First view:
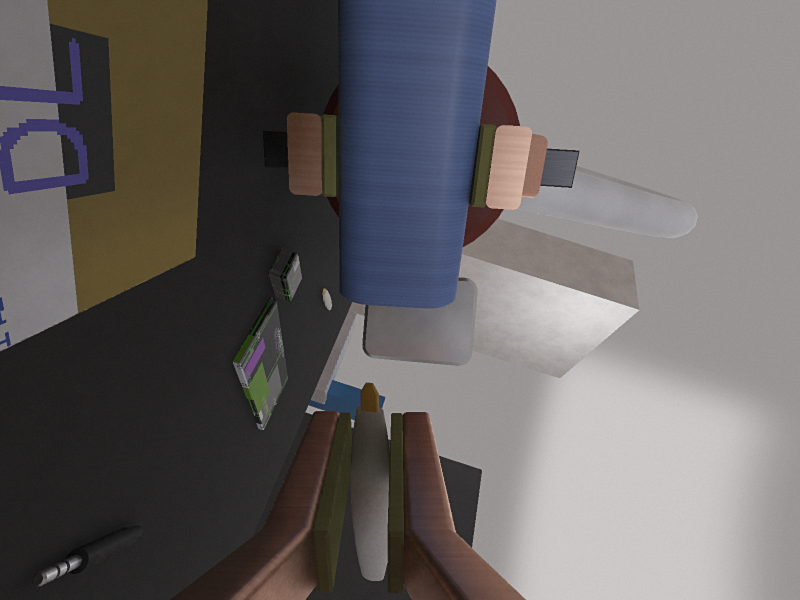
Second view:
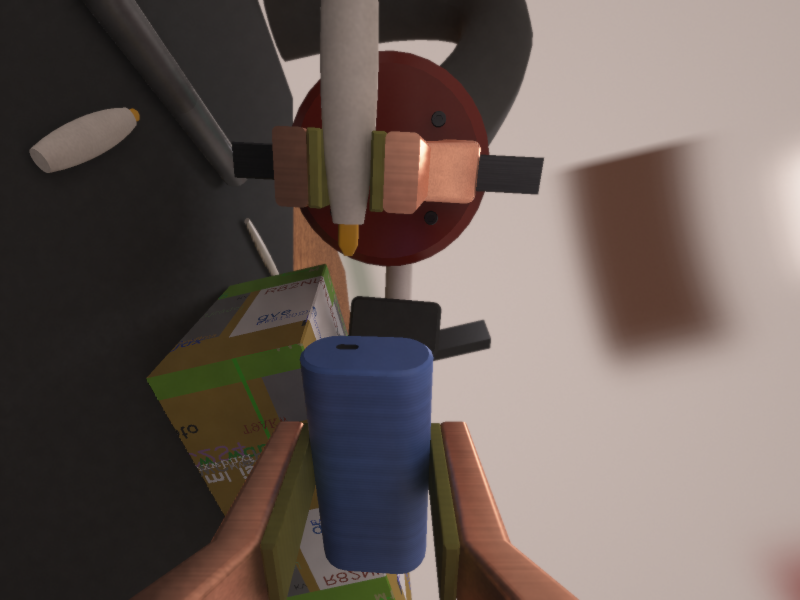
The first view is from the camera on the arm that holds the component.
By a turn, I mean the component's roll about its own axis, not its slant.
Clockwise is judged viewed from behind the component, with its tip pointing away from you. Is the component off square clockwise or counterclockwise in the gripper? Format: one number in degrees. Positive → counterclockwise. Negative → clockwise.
12
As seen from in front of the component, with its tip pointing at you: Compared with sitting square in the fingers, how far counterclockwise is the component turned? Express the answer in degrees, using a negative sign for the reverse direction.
-12
